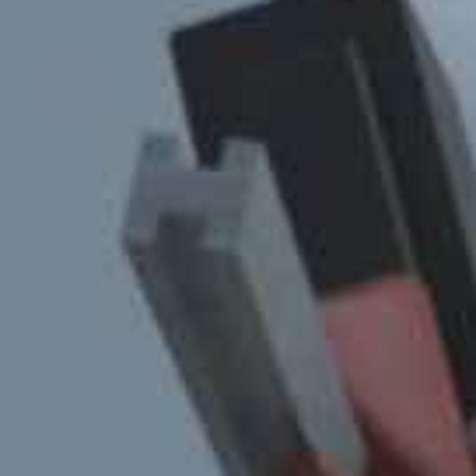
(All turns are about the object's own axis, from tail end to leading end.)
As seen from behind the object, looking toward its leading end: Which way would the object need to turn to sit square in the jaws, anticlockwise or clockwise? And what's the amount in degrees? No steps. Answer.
Clockwise, 23.2°
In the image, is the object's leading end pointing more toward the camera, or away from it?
Toward
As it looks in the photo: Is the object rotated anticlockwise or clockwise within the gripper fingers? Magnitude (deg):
Clockwise, 23.2°
